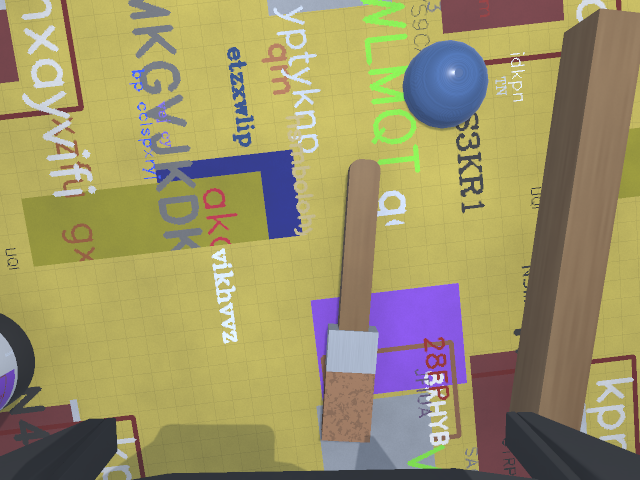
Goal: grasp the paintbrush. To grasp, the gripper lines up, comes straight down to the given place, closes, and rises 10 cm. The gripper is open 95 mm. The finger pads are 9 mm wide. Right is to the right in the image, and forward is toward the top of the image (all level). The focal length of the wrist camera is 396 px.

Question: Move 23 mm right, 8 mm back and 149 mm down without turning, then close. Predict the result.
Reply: It's held firmly, and lifts cleanly.

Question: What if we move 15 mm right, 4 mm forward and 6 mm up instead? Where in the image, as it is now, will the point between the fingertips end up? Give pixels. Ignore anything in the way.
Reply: (378, 425)

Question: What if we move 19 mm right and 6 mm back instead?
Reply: (388, 454)
